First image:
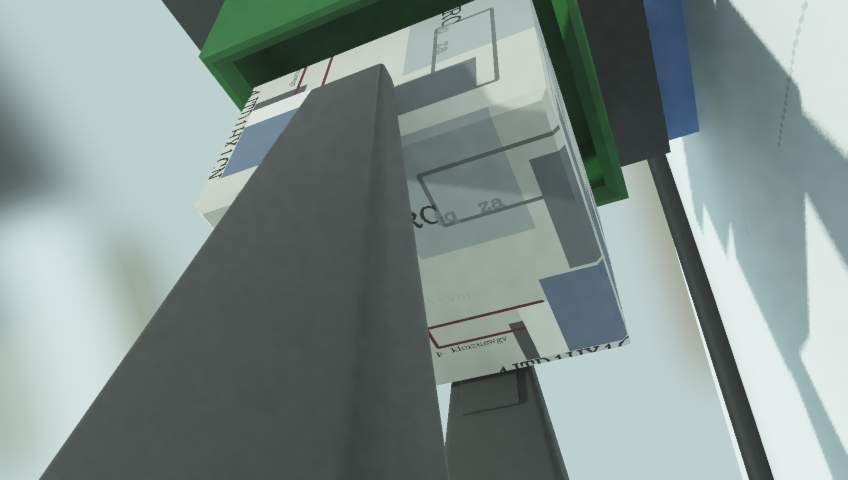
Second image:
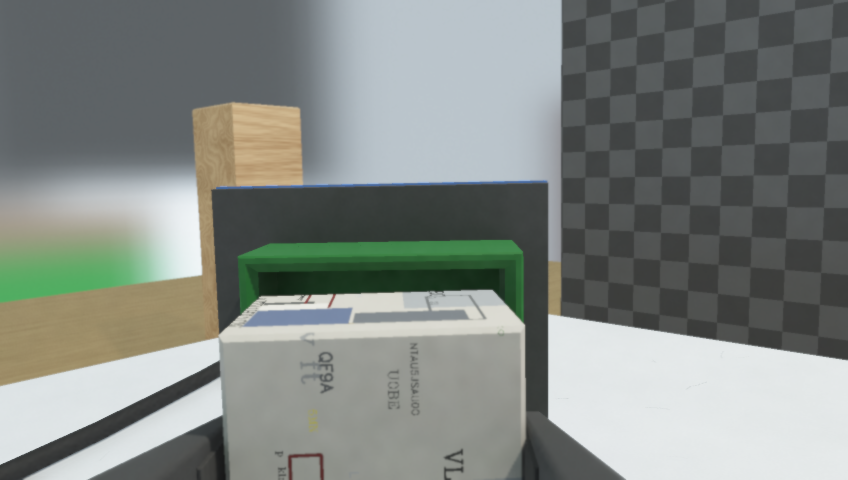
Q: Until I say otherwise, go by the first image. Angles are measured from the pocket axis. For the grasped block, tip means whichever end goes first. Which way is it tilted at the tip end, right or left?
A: right
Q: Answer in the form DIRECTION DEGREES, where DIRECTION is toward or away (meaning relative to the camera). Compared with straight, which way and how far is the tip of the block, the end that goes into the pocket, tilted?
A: away 5
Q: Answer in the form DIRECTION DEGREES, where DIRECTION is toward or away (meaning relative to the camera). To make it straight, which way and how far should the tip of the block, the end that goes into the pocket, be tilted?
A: toward 5
